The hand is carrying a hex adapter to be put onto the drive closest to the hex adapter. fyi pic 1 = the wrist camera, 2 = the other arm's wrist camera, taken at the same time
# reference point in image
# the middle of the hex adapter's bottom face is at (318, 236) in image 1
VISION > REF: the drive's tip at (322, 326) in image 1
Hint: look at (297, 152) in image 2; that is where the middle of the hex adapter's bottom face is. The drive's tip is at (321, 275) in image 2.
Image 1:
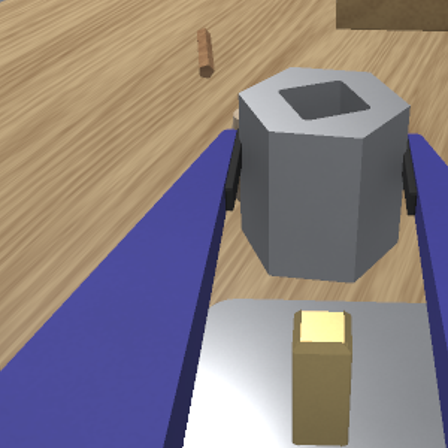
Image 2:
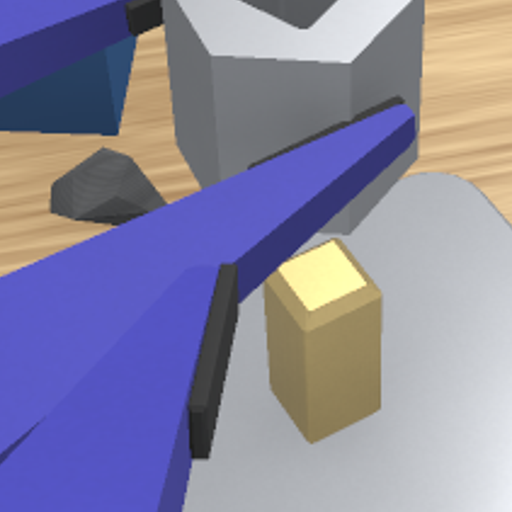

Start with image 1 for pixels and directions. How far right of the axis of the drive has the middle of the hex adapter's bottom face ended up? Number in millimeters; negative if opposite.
-1.2
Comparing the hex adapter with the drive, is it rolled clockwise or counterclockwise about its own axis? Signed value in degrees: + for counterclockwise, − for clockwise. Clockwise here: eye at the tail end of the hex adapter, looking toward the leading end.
+25
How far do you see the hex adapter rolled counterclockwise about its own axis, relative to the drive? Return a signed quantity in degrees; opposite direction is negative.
+25
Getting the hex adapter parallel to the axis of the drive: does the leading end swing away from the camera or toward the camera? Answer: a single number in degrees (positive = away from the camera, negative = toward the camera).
0
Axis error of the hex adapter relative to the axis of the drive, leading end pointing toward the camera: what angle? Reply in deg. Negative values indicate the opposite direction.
0
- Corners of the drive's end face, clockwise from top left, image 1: (298, 308), (346, 310), (347, 344), (297, 343)
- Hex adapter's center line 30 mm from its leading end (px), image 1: (323, 99)
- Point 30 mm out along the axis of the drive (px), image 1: (325, 209)
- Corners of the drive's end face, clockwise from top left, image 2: (269, 265), (334, 235), (373, 285), (307, 316)
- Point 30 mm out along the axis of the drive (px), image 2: (316, 125)
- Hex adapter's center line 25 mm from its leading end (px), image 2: (292, 9)
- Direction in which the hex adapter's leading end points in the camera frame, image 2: [-0.03, 0.65, 0.76]
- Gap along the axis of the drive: 25.2 mm
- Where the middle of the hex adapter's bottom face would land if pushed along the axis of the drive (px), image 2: (302, 276)
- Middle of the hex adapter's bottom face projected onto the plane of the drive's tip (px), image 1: (317, 334)
